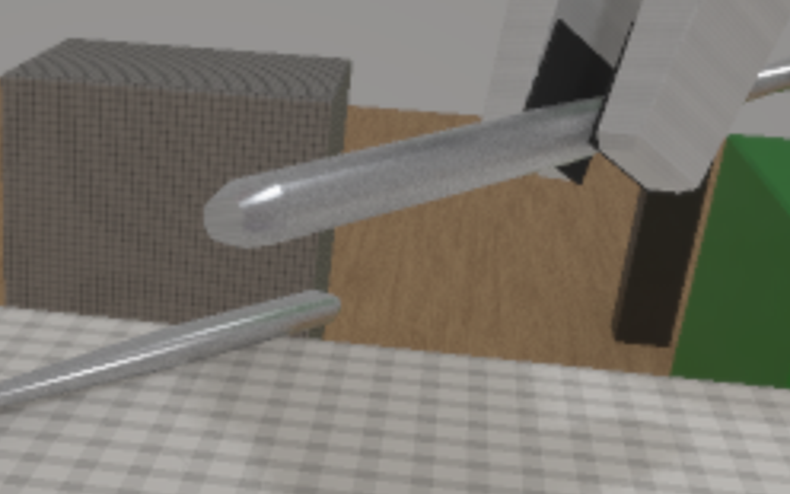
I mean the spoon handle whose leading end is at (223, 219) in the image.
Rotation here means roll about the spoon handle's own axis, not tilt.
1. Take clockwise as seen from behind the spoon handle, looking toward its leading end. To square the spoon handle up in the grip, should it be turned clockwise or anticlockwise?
Anticlockwise
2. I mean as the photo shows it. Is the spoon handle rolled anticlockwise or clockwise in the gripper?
Anticlockwise
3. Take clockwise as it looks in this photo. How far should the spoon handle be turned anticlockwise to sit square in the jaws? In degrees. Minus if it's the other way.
-13
